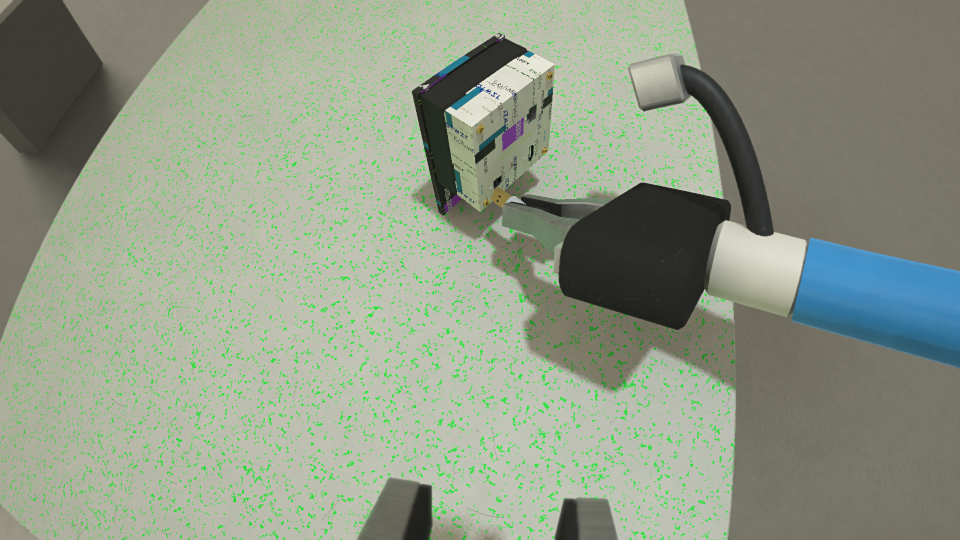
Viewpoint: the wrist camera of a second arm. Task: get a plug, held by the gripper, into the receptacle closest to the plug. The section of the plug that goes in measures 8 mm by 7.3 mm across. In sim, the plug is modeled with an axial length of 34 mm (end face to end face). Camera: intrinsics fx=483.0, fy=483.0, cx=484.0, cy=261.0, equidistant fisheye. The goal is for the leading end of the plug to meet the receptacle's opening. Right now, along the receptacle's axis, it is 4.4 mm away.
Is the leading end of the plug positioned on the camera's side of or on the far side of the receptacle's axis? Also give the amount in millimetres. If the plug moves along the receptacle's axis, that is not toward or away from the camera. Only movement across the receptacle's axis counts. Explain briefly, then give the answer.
Tip at (495, 192), receptacle at (497, 181)
Gap along the axis ≈ 4.4 mm
Pushed straight in, it lands at (490, 189)
Its miss has a component of 1.3 px towards the camera
Scale that way ≈ 0.67 px/mm
Offset = 1.3 / 0.67 = 1.9 mm
Answer: Camera's side, 1.9 mm
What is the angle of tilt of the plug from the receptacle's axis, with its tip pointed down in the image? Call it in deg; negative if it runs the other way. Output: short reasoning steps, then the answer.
Tip at (495, 192)
10 mm back along its center line: (507, 201)
If it were straight, that would be at (507, 201)
The difference has a component of 0.5 px down in the image
At about 1.59 px/mm, that's 0.5 / 1.59 = 0.3 mm
Its tail end leans asin(0.3 / 10) = 2° that way, so its tip points up in the image
Answer: -2
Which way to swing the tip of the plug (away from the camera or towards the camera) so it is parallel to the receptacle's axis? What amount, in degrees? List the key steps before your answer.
If it were straight, the plug would be seen about 65° from end-on
It's seen about 63° from end-on
Its tail end leans 65 - 63 = 2° towards the camera, so its tip points away from the camera
Answer: Towards, 2°
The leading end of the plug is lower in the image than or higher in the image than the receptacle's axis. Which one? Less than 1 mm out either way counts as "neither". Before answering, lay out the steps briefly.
Tip at (495, 192), receptacle at (497, 181)
Gap along the axis ≈ 4.4 mm
Pushed straight in, it lands at (490, 189)
Its miss has a component of 9.8 px down in the image
Scale that way ≈ 1.56 px/mm
Offset = 9.8 / 1.56 = 6.3 mm
Answer: Lower
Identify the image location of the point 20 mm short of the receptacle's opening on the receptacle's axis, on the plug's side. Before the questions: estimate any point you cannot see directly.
(521, 198)
